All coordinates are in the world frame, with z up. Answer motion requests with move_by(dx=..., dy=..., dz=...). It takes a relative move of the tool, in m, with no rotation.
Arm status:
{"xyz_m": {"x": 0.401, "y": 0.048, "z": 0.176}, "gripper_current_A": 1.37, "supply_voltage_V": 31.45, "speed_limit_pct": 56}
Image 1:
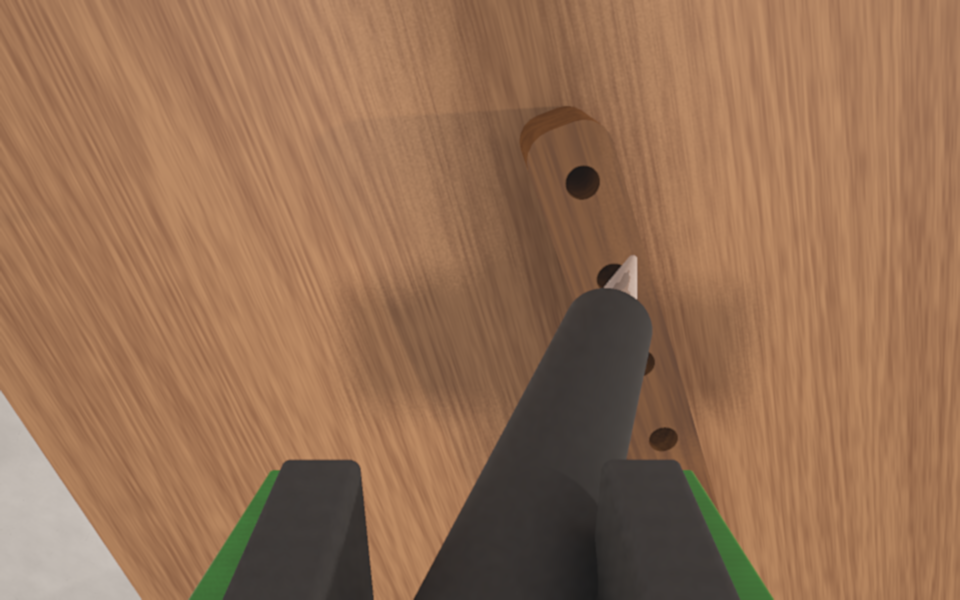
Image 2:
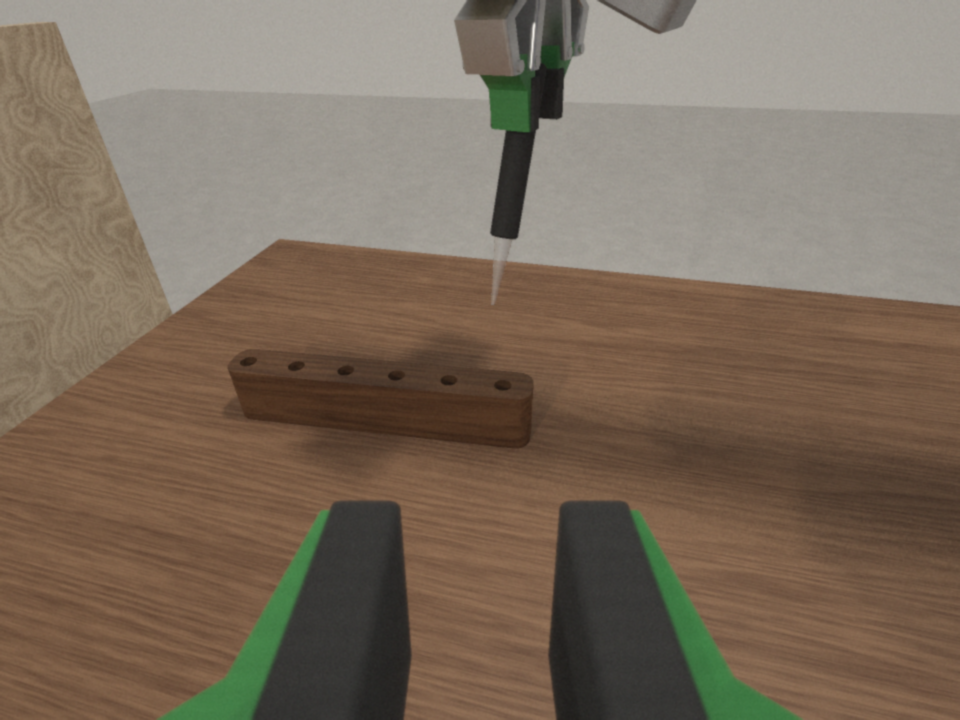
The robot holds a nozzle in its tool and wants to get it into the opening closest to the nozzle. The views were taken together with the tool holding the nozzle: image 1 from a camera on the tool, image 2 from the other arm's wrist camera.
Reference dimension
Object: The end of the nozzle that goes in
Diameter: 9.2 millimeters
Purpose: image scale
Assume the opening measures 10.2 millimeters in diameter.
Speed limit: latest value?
56%
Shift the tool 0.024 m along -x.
move_by(dx=-0.024, dy=0.000, dz=0.000)
